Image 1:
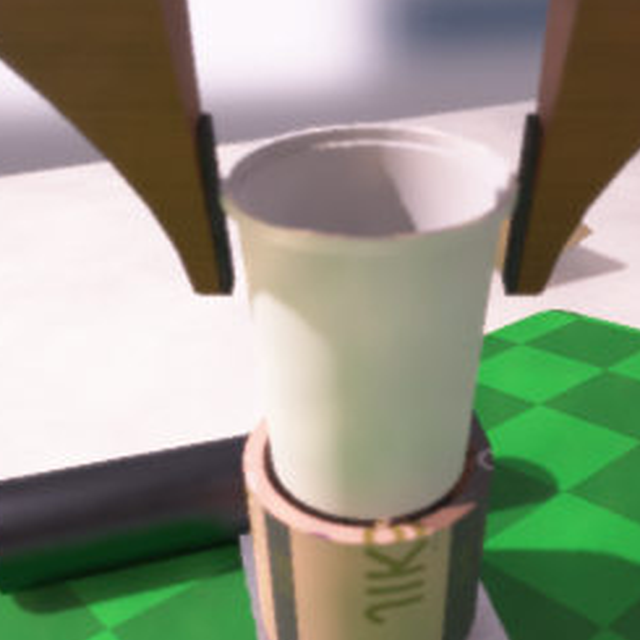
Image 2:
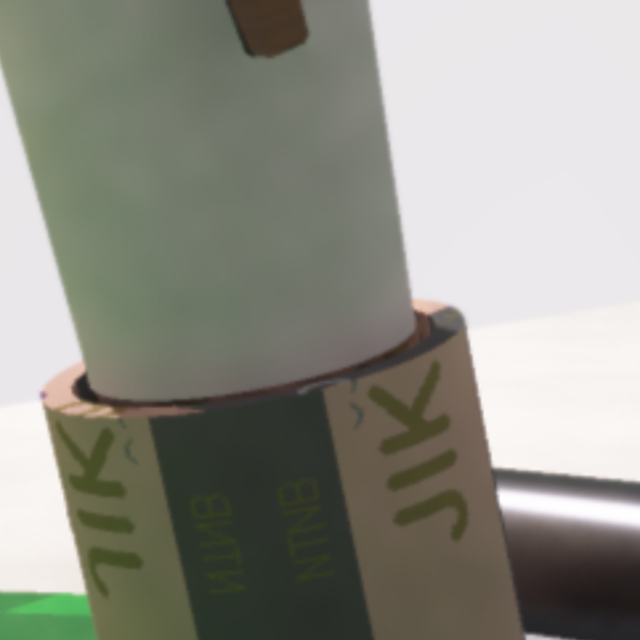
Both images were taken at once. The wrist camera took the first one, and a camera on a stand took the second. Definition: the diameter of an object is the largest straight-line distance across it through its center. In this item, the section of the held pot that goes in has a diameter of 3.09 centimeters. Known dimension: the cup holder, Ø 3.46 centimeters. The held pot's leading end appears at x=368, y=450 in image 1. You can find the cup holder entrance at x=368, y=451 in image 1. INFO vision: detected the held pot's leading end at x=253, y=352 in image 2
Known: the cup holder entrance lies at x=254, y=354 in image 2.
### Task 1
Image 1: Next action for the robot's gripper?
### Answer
It's lined up and straight, so slide it straight in.
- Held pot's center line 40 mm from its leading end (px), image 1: x=368, y=220
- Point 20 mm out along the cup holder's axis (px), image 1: x=368, y=347
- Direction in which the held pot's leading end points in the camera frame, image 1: [0.00, 0.80, 0.59]
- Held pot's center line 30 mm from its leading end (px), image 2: x=187, y=38
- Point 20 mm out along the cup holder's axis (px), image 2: x=210, y=147
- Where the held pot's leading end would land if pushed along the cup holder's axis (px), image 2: x=254, y=354
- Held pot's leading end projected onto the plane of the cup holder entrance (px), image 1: x=368, y=451
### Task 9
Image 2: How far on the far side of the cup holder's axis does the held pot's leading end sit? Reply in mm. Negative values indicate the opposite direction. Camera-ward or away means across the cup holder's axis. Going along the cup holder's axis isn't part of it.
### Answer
0.0
